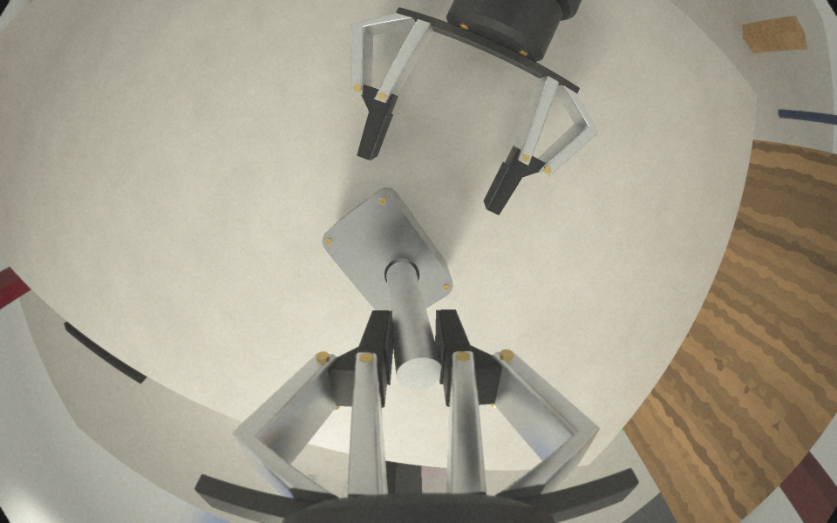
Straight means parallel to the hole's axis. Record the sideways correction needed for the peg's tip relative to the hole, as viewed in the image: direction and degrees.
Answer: Right, 7°

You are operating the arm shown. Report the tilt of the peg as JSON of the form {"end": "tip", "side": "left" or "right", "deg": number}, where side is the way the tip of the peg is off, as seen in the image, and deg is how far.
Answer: {"end": "tip", "side": "left", "deg": 7}

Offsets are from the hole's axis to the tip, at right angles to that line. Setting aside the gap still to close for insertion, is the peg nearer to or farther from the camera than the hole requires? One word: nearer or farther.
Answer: nearer

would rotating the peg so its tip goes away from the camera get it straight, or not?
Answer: yes

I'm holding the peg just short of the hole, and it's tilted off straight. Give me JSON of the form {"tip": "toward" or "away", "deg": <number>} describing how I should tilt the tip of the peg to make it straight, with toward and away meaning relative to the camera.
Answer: {"tip": "away", "deg": 5}
